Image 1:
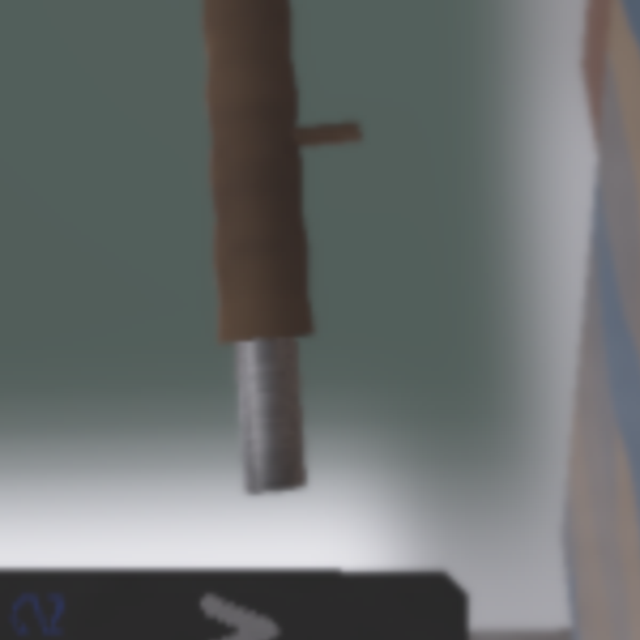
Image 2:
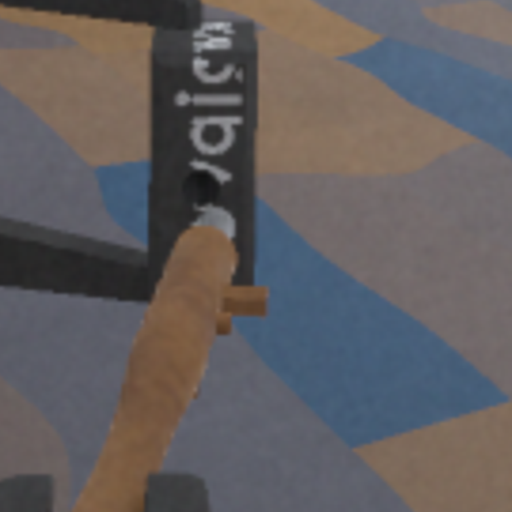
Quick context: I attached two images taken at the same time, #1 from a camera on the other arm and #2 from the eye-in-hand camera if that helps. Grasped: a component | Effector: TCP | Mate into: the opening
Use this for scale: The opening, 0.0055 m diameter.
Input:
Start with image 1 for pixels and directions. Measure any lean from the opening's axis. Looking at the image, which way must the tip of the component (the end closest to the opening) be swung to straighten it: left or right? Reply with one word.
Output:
left
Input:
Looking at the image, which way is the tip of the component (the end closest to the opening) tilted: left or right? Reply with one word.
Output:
right
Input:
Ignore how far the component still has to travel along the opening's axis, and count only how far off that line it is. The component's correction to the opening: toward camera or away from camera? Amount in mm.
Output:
Toward camera, 1.8 mm.
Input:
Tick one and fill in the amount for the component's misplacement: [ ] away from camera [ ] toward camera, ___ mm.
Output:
Away from camera, 1.8 mm
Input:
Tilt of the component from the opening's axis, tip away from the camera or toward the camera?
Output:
away
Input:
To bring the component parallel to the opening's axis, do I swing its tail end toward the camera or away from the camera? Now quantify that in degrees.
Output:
away, 7°
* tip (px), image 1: (275, 490)
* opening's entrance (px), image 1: (232, 568)
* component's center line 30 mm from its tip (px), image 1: (253, 117)
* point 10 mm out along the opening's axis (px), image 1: (239, 429)
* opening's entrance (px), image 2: (201, 188)
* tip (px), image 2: (216, 226)
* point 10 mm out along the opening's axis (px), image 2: (200, 219)
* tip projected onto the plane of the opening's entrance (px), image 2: (216, 208)
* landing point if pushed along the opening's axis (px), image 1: (272, 569)
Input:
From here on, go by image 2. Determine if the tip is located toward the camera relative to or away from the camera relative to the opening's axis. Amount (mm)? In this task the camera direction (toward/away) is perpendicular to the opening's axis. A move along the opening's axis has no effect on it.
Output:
away, 3.0 mm
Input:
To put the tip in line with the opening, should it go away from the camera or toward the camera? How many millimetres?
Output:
toward, 3.0 mm
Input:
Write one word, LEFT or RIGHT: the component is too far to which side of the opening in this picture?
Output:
RIGHT
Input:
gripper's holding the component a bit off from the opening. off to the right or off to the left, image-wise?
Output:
to the right
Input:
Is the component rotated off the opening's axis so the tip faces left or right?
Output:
right
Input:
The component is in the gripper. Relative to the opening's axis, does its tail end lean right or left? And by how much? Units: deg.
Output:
left, 8°
